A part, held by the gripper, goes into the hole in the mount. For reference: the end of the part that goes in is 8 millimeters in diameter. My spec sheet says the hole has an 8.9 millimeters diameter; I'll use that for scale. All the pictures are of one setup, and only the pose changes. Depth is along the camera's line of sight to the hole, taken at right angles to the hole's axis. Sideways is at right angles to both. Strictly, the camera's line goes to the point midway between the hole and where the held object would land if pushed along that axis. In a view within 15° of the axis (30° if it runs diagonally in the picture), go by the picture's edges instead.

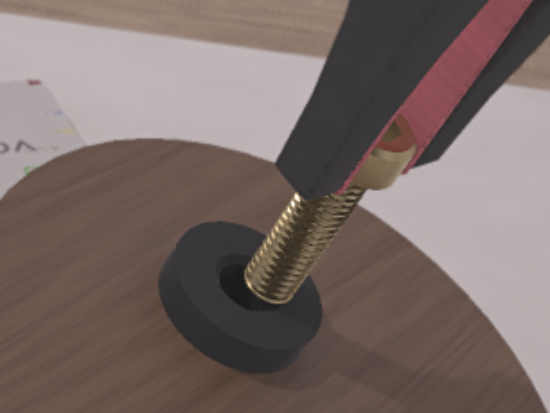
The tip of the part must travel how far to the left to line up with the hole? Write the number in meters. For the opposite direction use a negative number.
+0.0022
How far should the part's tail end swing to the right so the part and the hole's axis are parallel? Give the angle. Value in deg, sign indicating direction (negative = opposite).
+1
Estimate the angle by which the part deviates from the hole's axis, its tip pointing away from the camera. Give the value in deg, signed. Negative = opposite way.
+1
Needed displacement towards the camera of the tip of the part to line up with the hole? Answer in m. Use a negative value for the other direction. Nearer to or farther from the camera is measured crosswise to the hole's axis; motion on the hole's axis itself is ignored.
+0.0016
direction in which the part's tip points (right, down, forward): [-0.40, 0.69, 0.61]

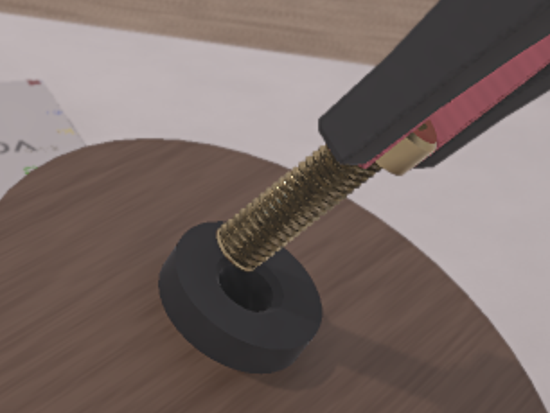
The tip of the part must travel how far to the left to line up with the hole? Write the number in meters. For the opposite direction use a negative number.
-0.0045
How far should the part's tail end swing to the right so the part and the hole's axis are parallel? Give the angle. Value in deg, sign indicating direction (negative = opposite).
-15
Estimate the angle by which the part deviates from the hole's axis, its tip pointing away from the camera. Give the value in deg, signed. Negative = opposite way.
-11
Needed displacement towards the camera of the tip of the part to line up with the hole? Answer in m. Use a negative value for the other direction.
0.0000
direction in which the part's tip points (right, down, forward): [-0.69, 0.59, 0.43]

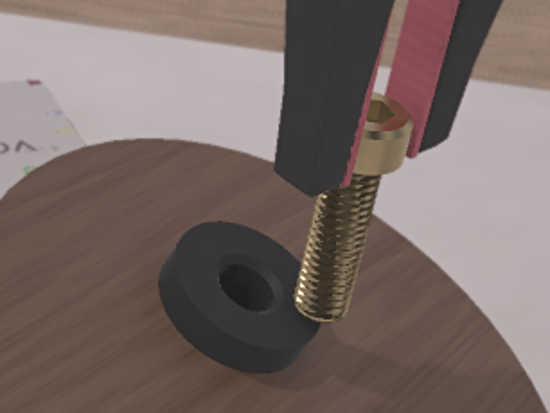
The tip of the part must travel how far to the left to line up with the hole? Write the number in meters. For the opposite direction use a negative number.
+0.0101
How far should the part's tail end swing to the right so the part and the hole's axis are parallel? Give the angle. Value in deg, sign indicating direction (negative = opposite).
+19
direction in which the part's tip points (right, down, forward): [-0.14, 0.84, 0.53]

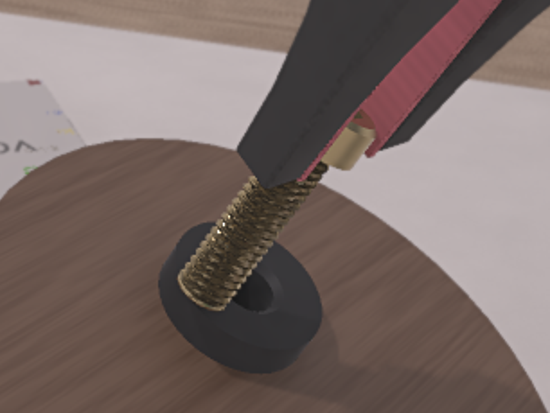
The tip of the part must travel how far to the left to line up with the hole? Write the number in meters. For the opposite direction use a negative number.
-0.0049
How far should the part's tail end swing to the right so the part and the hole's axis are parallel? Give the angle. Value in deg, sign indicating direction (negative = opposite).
-2
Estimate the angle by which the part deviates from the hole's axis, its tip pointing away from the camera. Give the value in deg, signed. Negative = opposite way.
-18
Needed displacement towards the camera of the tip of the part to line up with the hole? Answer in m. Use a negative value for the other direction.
-0.0112
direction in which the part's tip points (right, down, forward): [-0.55, 0.77, 0.32]

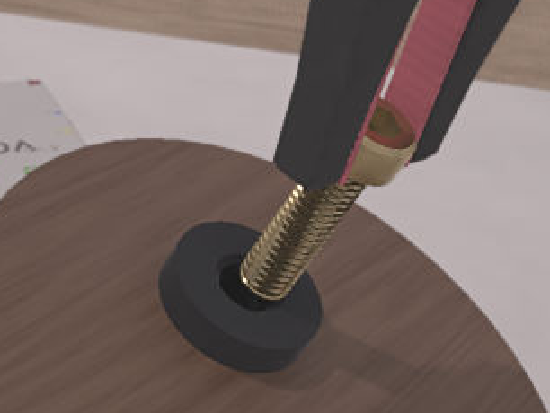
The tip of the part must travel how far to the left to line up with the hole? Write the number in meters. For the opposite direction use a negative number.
+0.0013
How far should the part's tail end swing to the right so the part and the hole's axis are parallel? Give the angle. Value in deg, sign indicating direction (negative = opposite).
0
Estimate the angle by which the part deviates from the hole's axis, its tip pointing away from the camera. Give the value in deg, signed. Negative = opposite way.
0
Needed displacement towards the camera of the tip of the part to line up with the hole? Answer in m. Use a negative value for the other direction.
+0.0021
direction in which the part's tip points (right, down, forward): [-0.43, 0.69, 0.59]

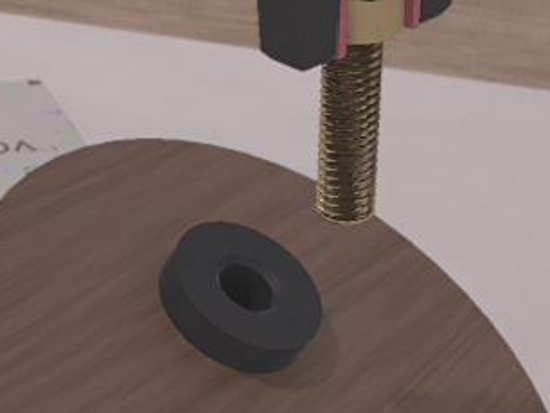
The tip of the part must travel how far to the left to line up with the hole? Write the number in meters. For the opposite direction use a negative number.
+0.0048
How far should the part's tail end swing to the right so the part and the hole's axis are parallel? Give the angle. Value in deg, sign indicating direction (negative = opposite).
+29
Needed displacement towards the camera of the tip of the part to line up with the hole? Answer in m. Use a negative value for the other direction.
-0.0022
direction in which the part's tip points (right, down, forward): [0.02, 0.88, 0.47]

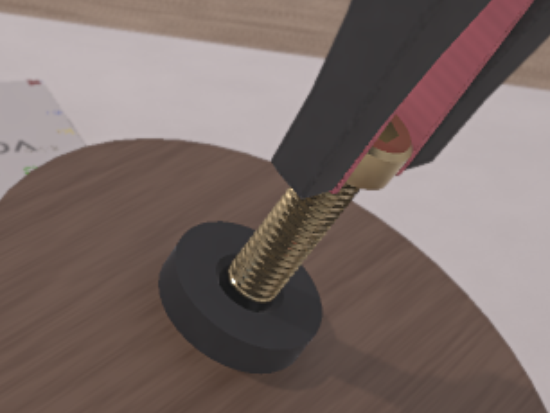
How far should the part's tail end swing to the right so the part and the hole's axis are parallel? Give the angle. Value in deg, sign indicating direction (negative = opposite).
-2
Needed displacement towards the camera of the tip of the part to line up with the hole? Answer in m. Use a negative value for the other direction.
-0.0004
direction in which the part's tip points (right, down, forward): [-0.46, 0.67, 0.58]

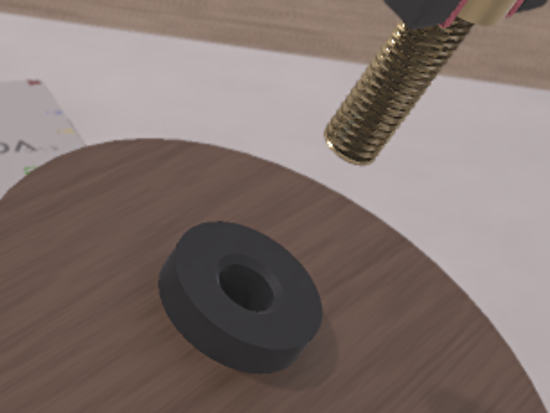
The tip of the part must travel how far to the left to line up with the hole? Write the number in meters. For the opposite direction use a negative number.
0.0000
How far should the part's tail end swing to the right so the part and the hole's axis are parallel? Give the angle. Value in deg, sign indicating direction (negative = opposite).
0
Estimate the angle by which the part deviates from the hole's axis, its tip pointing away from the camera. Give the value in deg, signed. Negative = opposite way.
0
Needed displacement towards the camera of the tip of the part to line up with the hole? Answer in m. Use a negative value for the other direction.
0.0000
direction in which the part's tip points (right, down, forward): [-0.43, 0.69, 0.59]
